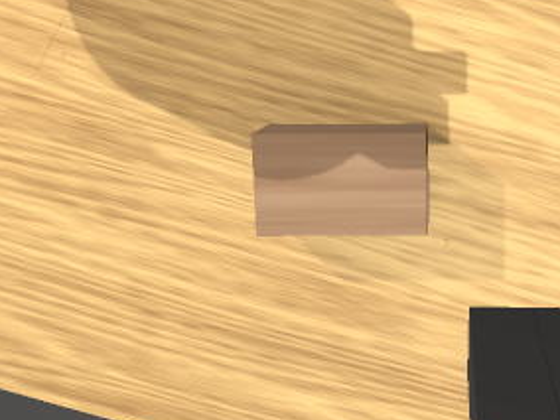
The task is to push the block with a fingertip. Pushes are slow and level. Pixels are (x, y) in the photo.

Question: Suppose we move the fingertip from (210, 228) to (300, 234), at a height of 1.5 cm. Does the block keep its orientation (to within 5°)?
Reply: No.
